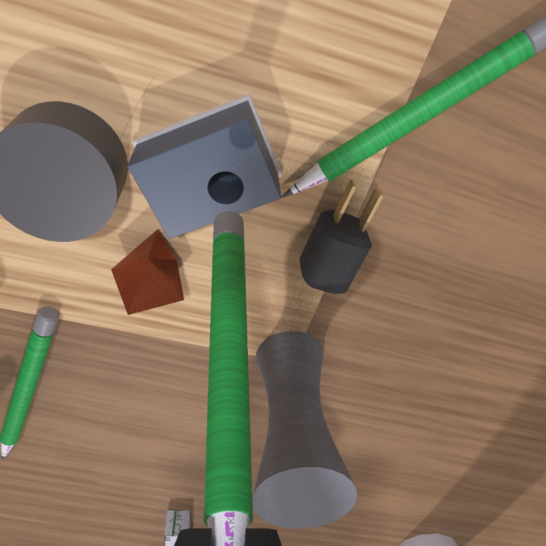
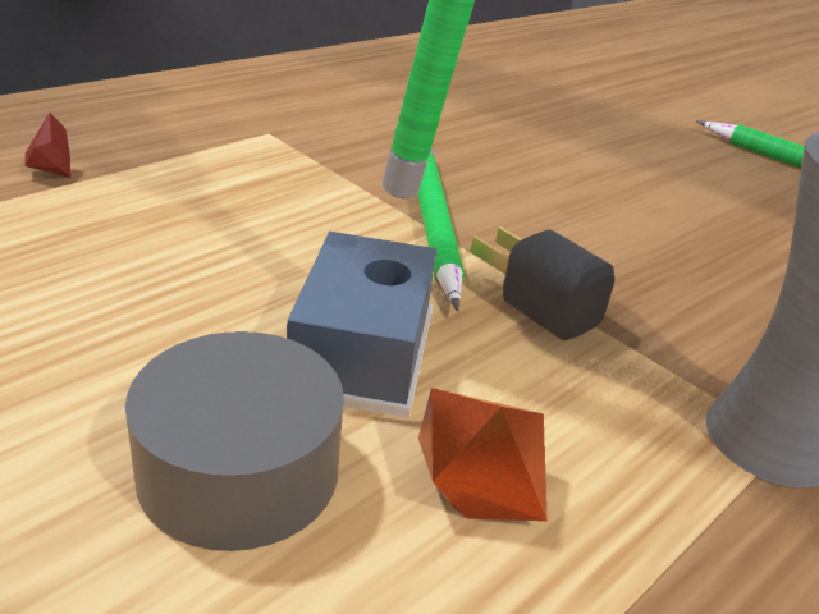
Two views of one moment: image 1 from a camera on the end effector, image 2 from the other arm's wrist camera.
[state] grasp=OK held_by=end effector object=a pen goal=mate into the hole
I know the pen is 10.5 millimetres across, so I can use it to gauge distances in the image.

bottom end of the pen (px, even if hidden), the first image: (228, 221)
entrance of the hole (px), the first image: (225, 188)
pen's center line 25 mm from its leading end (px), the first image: (228, 270)
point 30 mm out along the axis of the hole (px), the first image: (223, 226)
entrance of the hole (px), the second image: (387, 272)
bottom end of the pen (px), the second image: (399, 190)
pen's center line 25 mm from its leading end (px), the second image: (421, 109)
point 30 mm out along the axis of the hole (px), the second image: (397, 180)
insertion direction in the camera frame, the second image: [-0.10, 0.81, 0.57]
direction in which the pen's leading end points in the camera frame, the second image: [-0.24, 0.76, 0.61]
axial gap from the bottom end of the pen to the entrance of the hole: 26.5 mm
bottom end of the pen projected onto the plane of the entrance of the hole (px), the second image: (390, 270)
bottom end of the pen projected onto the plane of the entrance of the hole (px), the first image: (229, 188)
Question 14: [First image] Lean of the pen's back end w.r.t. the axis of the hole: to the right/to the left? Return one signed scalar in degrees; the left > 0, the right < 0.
-1
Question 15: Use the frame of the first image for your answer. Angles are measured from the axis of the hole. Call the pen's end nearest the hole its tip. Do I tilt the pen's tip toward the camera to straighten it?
No.
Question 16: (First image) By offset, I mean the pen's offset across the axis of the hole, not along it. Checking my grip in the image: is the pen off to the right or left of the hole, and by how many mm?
Right, 1.7 mm
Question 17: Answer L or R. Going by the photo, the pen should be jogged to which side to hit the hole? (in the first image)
L
